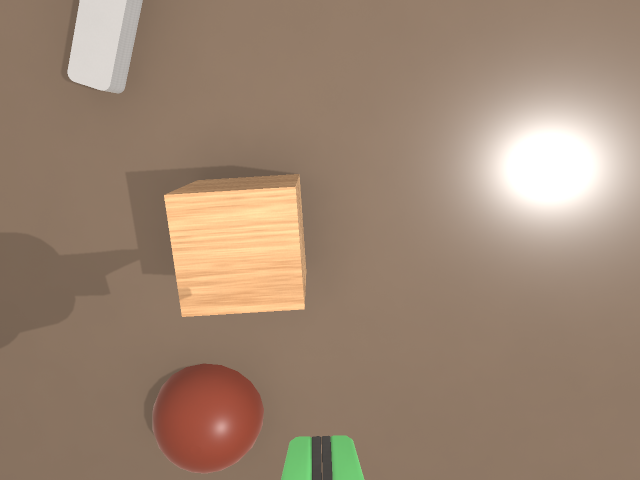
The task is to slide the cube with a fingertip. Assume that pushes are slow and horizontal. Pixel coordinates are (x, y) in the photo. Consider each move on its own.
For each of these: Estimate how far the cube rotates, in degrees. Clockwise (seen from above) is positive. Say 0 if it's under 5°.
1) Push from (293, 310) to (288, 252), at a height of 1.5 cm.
-13
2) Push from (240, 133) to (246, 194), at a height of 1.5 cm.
0
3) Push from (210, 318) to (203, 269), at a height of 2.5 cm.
12
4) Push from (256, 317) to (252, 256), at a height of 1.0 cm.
0
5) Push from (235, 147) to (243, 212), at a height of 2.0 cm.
0
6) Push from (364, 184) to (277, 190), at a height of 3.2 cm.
-20
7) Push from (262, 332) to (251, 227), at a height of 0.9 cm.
0
